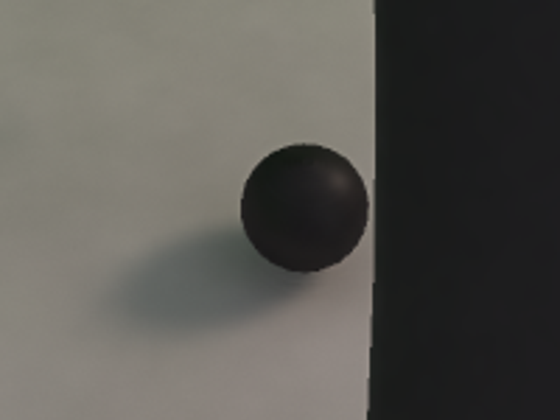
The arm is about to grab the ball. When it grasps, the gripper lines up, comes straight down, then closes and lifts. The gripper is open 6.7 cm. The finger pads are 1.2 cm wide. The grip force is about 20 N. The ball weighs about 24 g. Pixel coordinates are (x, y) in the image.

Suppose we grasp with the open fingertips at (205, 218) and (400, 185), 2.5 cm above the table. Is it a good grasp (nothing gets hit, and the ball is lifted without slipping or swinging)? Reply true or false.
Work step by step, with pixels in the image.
Way in: clear.
The fingers overlap it by 1.7 cm from their tips.
Width at the pads: 4.0 cm
Once gripped, the pads press on it about 10° from head-on.
Weight: about 24 g
Center of mass: (304, 208), 0.1 cm horizontally from the middle of where it's gripped
The pads can hold that.
Answer: true
